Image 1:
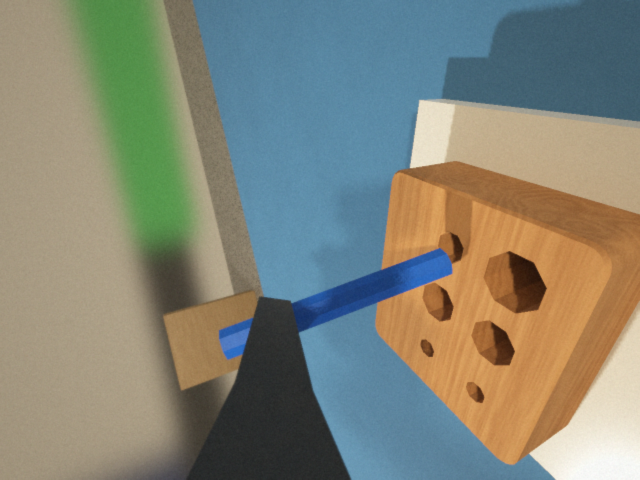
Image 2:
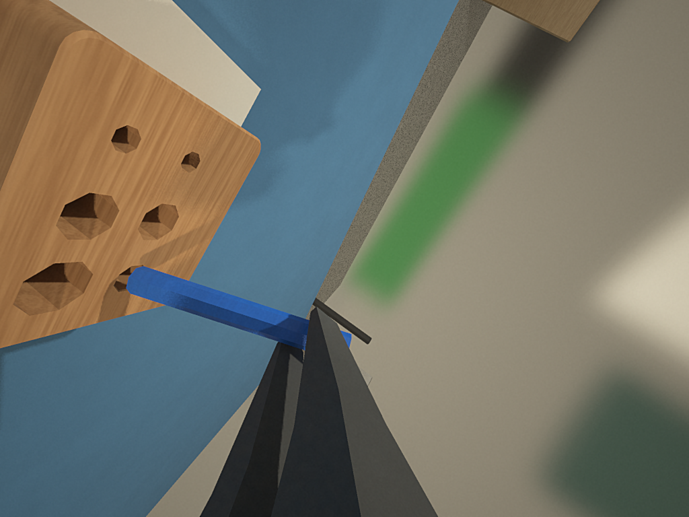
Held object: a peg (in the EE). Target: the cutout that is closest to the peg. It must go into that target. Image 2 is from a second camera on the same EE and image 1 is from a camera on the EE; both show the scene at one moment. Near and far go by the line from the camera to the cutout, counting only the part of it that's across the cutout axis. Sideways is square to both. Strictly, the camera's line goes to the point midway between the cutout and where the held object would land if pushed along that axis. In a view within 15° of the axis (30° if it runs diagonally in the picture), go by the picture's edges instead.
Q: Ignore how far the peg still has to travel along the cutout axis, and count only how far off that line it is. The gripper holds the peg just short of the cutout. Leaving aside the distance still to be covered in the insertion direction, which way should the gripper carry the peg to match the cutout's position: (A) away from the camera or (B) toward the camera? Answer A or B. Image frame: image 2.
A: A

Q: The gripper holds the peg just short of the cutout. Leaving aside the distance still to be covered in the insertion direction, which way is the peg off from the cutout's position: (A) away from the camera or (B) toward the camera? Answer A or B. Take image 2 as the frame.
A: B

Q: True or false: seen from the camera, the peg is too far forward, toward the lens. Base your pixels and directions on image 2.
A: True

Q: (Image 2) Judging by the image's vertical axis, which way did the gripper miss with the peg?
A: Up

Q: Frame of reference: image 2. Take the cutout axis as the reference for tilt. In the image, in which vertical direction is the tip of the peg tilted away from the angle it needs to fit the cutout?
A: Down

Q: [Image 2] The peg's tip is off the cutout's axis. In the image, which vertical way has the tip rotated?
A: Down
